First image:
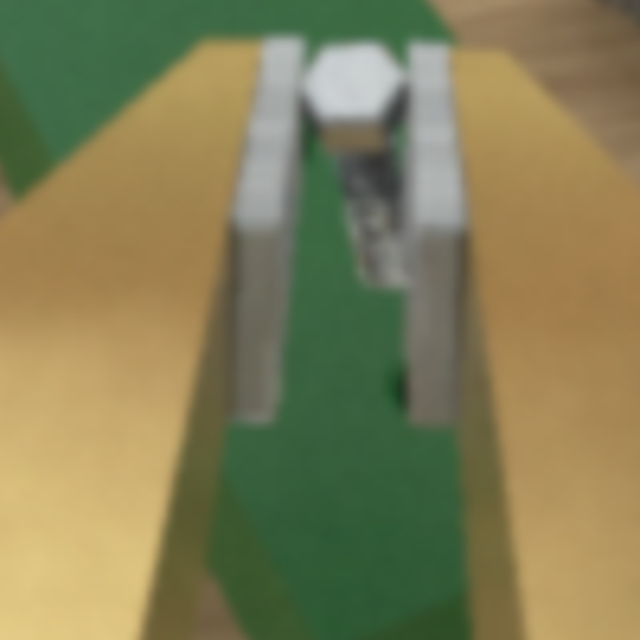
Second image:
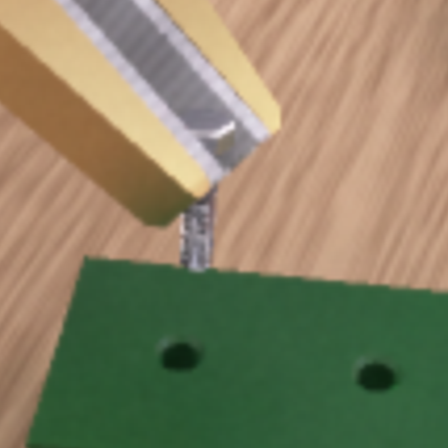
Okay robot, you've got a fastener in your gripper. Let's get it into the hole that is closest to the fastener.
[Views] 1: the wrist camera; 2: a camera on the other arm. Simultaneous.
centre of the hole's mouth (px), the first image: [429, 382]
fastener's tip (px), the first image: [389, 267]
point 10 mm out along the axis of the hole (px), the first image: [436, 298]
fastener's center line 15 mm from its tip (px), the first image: [361, 130]
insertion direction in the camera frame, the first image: [-0.09, 0.66, 0.74]
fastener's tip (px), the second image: [195, 262]
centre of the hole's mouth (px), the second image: [180, 352]
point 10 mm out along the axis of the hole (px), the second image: [179, 296]
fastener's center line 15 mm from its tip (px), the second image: [202, 157]
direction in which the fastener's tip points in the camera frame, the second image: [-0.07, 0.85, 0.52]
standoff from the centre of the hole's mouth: 13.3 mm
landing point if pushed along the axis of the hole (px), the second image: [196, 337]
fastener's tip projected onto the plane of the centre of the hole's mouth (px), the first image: [383, 379]
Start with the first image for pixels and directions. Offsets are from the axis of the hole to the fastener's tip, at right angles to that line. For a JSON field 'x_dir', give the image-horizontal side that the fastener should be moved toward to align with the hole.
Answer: right
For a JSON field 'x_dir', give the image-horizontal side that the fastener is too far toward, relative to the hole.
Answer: left
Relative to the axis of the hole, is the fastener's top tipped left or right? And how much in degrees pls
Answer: left, 8°
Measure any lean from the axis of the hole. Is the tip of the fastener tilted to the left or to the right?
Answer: The tip is tilted to the right.
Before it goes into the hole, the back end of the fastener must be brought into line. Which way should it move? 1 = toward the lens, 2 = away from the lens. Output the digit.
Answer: 2
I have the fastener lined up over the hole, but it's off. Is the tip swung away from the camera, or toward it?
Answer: Away from the camera.
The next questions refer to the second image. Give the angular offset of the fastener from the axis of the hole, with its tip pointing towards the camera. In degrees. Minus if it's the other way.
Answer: 8
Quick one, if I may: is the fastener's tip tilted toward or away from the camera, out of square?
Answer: Toward
